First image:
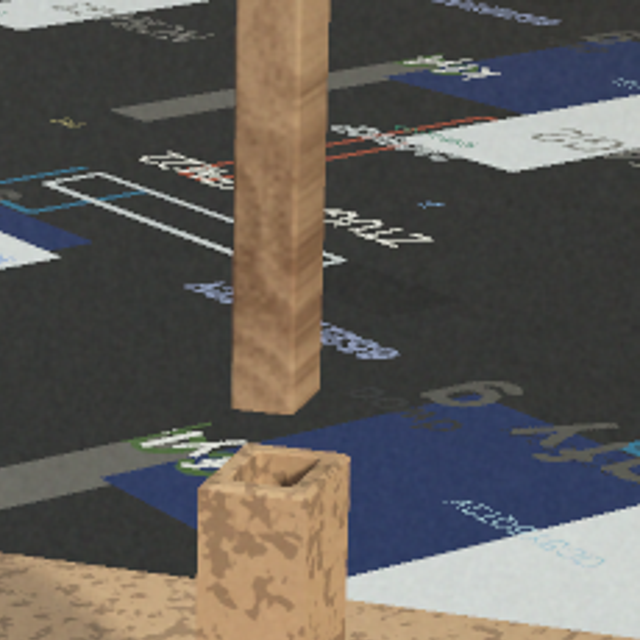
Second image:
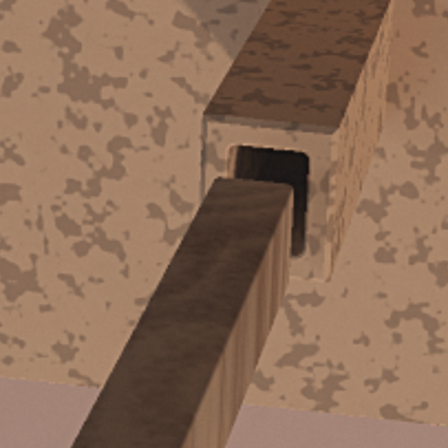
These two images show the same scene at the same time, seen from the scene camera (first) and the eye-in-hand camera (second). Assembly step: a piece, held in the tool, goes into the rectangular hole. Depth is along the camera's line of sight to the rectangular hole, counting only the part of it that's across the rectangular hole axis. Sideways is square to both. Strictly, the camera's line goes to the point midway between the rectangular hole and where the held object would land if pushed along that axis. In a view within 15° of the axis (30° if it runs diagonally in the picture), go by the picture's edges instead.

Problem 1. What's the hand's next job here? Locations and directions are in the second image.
It's lined up and straight, so push it straight in.
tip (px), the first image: (275, 398)
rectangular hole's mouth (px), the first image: (274, 468)
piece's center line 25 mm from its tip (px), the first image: (281, 77)
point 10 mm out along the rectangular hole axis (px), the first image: (276, 345)
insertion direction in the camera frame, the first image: [0.06, 0.92, 0.40]
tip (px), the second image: (251, 233)
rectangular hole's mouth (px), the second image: (266, 201)
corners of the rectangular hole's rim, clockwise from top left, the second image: (227, 144), (309, 153), (303, 257), (223, 249)
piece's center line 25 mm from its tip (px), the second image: (171, 407)
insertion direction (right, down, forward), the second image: [0.07, -0.42, 0.91]
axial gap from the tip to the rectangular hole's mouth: 6 mm
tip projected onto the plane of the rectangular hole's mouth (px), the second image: (265, 201)
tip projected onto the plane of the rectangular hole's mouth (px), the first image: (274, 468)

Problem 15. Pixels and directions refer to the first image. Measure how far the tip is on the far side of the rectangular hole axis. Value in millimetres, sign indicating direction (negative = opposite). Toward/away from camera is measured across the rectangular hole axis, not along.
0

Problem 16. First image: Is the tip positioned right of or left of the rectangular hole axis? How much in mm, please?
0 mm

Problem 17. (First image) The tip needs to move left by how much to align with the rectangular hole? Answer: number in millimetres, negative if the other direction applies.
0
